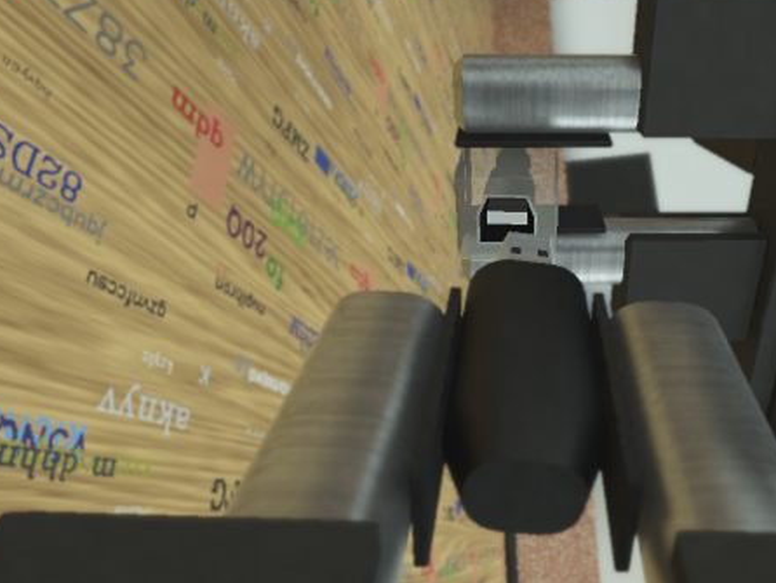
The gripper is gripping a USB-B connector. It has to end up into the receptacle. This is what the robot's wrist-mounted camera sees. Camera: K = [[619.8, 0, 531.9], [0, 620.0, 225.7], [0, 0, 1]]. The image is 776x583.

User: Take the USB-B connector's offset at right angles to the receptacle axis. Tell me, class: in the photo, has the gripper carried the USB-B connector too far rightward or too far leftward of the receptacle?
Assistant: It has carried it too far rightward.

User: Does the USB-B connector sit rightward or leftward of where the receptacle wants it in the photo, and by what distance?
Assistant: Rightward, 3.3 mm

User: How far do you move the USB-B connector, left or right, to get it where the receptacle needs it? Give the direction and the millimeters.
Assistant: 3.3 mm left

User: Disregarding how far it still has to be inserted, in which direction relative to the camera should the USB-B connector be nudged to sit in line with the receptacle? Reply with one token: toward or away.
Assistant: away

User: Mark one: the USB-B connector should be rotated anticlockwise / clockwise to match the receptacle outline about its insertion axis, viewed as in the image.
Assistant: anticlockwise

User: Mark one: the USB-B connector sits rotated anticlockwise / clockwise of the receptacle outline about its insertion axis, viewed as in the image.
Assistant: clockwise

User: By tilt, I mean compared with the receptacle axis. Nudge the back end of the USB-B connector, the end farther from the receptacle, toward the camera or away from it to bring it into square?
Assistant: Away from it

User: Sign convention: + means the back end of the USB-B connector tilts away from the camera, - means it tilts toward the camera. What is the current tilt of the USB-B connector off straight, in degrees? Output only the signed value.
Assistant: -3.6

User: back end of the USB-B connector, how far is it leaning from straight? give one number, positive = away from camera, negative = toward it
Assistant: -3.6°
